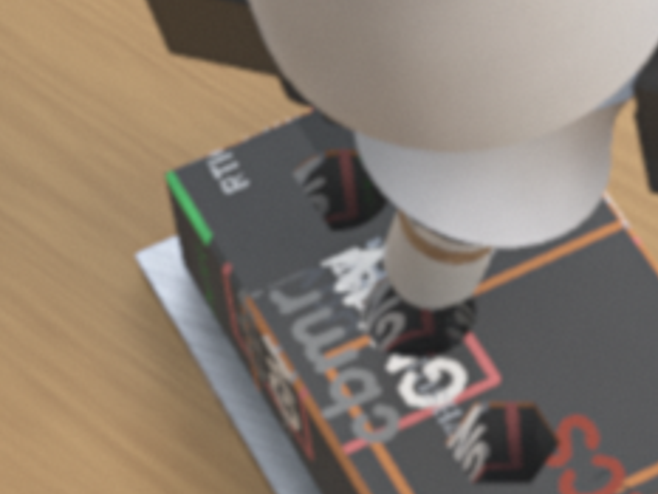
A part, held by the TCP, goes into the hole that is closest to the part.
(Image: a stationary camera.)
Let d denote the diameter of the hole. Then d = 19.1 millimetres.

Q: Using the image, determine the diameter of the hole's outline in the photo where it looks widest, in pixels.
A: 116 px

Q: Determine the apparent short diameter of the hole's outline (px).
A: 92 px

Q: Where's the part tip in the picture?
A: (427, 276)

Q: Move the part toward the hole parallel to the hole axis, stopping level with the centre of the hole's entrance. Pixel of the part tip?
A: (428, 291)

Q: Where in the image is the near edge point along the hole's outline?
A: (424, 358)

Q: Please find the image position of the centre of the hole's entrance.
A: (418, 312)

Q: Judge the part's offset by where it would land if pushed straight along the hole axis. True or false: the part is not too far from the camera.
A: False

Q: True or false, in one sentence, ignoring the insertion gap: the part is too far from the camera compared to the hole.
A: True, it is too far from the camera.

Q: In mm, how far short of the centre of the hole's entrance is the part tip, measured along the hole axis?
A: 4.1 mm

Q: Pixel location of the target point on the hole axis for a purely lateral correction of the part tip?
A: (417, 297)

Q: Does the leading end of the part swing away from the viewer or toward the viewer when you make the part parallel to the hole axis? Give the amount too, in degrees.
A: Toward, 4.2°

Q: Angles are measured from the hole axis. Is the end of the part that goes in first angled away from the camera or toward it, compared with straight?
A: away

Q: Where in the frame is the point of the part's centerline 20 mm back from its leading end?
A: (455, 207)

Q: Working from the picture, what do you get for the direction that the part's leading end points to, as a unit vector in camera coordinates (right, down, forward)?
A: [-0.24, 0.60, 0.76]

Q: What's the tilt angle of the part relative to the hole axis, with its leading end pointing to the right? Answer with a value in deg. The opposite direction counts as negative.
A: -16.6

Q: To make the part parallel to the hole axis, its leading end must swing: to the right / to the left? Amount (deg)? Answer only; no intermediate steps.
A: Right, 16.6°

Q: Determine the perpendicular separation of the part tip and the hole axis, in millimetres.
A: 4.5 mm
